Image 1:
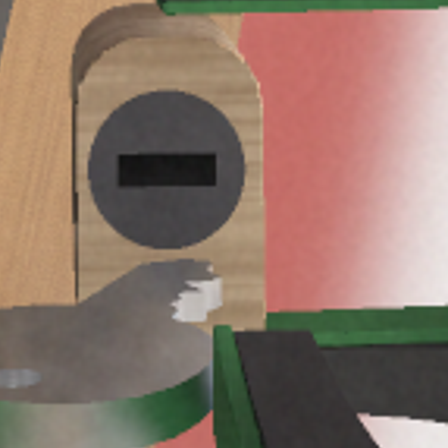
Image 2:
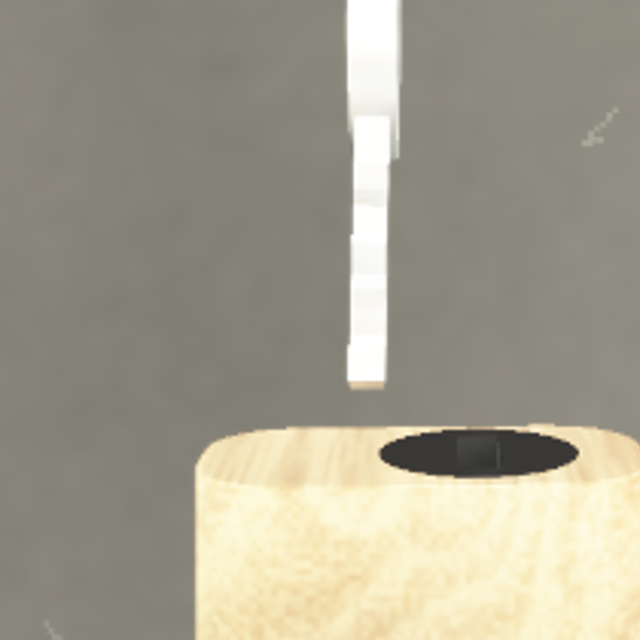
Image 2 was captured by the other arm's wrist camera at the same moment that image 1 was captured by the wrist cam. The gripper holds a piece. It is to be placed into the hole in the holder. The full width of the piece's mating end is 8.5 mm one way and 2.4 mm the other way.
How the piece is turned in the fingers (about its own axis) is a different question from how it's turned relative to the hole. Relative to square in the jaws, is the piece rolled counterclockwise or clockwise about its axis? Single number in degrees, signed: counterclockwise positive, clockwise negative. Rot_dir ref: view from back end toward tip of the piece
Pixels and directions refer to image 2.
0
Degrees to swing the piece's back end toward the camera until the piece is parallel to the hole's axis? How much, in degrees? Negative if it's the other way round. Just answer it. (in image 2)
25
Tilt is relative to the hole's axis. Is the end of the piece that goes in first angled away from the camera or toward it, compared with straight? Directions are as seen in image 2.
toward
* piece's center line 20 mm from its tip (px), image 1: [109, 336]
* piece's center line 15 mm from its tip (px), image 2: [372, 184]
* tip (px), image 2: [366, 384]
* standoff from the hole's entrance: 5.4 mm
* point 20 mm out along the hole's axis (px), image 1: [183, 224]
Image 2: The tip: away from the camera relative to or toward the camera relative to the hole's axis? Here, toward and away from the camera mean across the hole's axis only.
toward
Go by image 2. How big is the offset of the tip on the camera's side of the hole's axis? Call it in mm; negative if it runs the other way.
2.4
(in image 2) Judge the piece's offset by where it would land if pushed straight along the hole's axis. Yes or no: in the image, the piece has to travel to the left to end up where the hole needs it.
No
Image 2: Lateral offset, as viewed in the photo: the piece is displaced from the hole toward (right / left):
Left
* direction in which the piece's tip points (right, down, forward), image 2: [0.00, 0.89, -0.45]
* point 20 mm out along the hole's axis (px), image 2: [477, 174]
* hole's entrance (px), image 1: [166, 169]
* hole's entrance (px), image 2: [478, 452]
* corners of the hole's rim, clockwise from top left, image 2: [456, 437], [496, 437], [502, 468], [459, 468]
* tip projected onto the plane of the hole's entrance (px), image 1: [193, 257]
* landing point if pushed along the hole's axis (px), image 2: [366, 461]
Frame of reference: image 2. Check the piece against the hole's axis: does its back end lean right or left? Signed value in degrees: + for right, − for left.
1
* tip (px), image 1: [198, 274]
